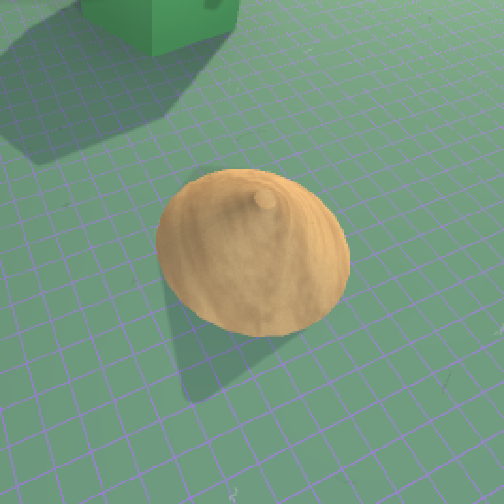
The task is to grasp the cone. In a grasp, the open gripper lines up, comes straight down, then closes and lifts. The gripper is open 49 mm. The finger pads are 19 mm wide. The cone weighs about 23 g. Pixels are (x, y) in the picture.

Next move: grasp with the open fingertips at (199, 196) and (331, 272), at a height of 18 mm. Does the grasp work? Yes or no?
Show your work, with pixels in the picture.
Way in: clear.
The fingers overlap it by 9 mm from their tips.
They meet a corner or a slope.
That's too steep for friction to hold.
Answer: No
